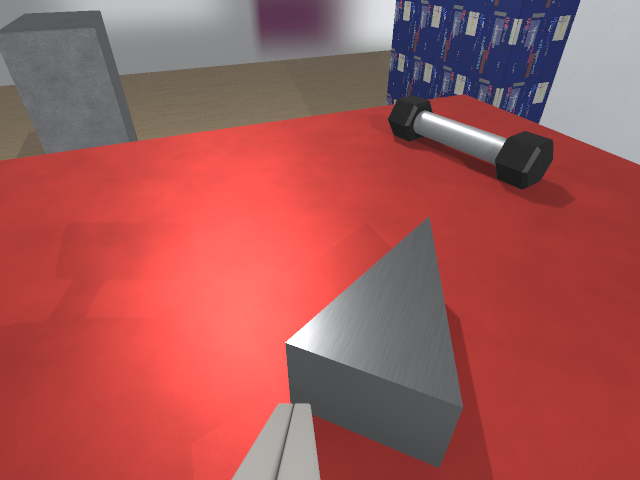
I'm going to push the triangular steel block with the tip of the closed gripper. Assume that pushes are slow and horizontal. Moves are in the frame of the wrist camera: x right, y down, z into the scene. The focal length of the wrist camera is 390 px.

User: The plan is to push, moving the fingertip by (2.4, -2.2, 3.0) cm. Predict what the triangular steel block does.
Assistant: It slides, and turns clockwise by about 10° (seen from above).

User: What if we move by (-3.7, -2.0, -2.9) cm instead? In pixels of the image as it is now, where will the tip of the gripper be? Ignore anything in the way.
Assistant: (153, 394)

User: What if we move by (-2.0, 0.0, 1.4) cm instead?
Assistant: (243, 402)
